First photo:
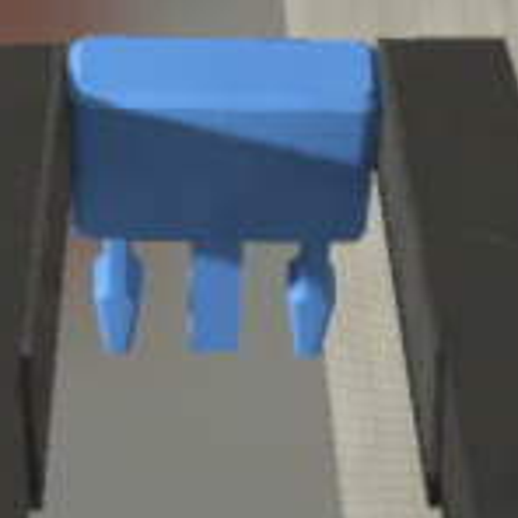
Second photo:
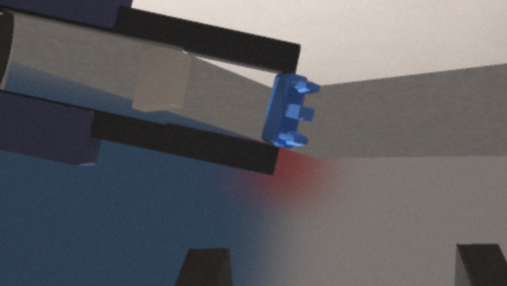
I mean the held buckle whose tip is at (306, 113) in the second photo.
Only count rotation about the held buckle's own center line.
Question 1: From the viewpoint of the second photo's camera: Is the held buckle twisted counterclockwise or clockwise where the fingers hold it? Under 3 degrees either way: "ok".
ok

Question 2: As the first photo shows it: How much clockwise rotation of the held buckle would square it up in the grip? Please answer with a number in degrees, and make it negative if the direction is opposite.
0
